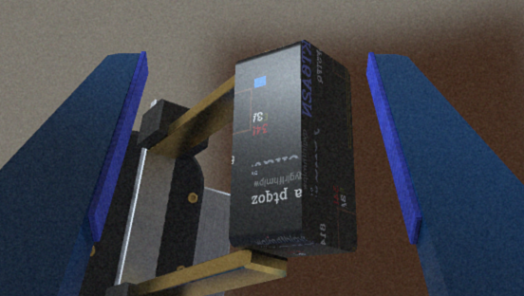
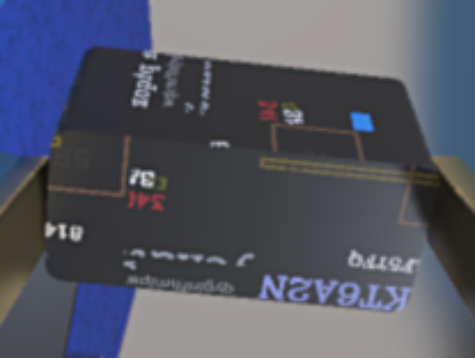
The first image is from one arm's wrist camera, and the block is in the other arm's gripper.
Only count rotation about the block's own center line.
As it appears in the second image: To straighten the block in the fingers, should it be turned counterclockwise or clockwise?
Counterclockwise

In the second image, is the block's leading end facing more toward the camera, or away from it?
Away
